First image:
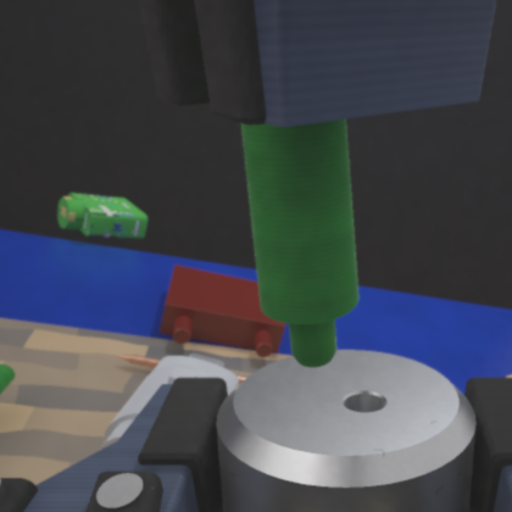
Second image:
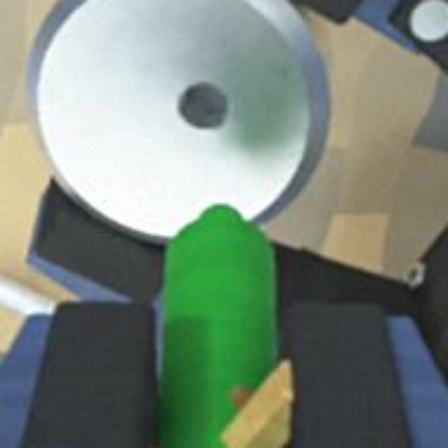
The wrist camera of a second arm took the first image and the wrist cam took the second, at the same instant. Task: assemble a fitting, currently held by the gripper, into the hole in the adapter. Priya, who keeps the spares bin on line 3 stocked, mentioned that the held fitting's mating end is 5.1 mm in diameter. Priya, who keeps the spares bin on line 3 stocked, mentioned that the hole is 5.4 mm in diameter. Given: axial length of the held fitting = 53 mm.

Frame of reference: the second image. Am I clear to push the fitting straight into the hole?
No. Tilt the fitting's rear end 9° to the left and 5° toward the viewer, pivoting on its tip. Shift the fitting 5.9 mm to the left and 7.3 mm toward the viewer. Then push it straight in.
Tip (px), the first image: [314, 357]
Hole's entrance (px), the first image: [364, 401]
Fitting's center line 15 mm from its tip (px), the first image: [303, 230]
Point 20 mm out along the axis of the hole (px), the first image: [366, 250]
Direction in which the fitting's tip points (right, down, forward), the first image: [0.05, 0.90, 0.44]
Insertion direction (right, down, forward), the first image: [0.00, 0.96, 0.28]
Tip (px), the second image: [220, 219]
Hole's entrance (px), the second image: [203, 107]
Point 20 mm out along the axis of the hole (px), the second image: [171, 177]
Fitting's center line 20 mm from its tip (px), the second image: [218, 345]
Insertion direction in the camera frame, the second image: [0.11, -0.35, 0.93]
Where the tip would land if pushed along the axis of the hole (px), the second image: [231, 184]
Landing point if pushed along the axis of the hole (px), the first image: [316, 430]
